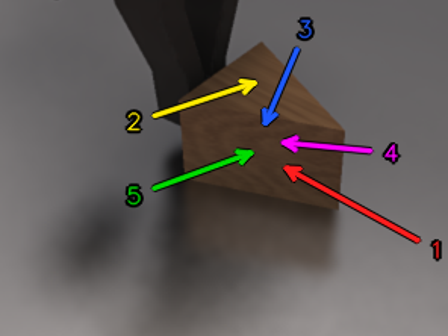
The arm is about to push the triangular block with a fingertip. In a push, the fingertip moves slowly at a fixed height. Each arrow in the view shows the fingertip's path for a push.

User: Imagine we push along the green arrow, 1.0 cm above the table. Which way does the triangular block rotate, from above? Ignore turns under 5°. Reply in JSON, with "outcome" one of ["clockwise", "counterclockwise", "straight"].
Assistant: {"outcome": "clockwise"}
